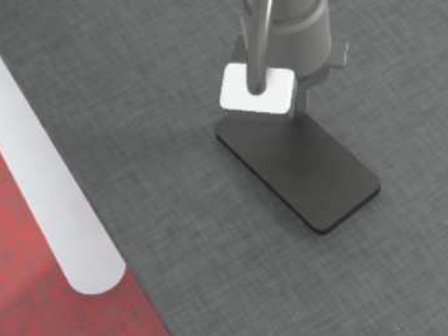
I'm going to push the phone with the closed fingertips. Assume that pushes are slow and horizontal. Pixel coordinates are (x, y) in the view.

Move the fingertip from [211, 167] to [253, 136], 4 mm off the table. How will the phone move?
It slides, and turns clockwise by about 20° (seen from above).
